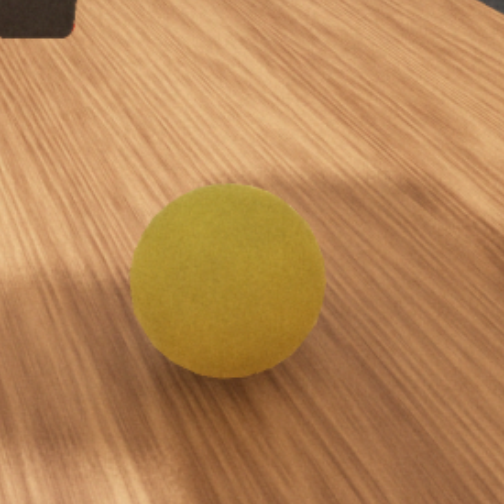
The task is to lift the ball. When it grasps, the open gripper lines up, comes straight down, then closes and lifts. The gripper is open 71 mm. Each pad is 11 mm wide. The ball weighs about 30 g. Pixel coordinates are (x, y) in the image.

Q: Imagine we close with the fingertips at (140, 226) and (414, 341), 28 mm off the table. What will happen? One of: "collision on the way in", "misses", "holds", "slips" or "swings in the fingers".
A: holds
